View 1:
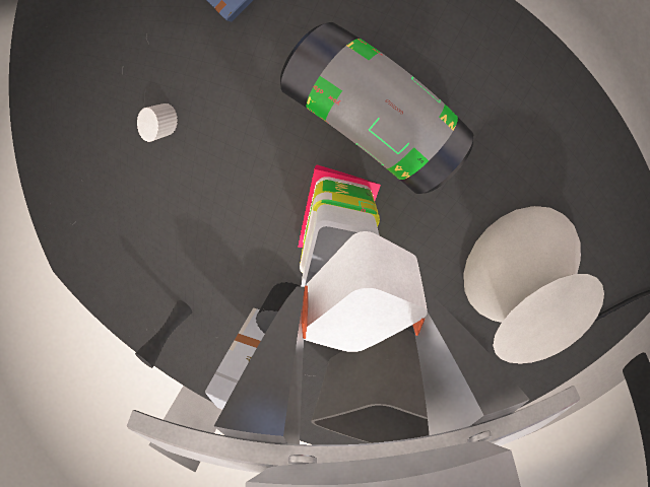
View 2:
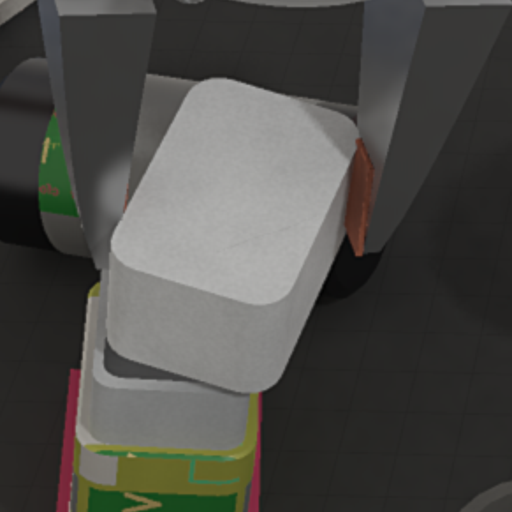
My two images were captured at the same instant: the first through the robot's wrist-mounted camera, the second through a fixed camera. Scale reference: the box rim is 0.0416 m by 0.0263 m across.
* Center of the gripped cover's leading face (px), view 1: [358, 275]
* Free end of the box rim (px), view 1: [337, 265]
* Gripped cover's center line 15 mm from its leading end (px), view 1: [358, 306]
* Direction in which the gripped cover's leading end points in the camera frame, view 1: [0.07, -0.71, 0.70]
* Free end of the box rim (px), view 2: [176, 307]
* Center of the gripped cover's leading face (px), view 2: [229, 278]
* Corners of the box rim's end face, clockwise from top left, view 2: [105, 224], [255, 235], [251, 395], [91, 386]
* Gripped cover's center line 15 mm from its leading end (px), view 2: [235, 222]
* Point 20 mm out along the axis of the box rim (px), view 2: [185, 220]
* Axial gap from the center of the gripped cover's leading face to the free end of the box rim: 0.006 m
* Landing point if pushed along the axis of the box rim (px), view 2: [226, 304]
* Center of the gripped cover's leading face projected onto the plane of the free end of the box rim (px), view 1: [357, 265]
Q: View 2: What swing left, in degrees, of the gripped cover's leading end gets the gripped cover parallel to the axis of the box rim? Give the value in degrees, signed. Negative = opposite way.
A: 0
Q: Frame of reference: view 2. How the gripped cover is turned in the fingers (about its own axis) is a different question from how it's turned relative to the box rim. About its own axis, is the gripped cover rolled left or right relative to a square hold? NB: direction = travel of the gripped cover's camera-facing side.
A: Left
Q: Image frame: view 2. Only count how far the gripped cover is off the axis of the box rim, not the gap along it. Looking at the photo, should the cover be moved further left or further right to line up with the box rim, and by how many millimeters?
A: Further left, 8 mm
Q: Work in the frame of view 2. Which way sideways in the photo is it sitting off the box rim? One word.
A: right
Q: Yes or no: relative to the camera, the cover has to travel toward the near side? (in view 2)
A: Yes
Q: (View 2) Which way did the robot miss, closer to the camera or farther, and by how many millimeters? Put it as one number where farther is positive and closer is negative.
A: +2 mm
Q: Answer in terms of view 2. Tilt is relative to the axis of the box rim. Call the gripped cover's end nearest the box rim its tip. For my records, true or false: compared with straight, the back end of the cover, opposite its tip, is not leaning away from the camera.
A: True
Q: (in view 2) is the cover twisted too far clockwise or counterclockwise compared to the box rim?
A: clockwise
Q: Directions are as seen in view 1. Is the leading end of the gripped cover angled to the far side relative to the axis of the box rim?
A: No
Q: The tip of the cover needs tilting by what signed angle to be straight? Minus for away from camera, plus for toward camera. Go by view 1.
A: -8°
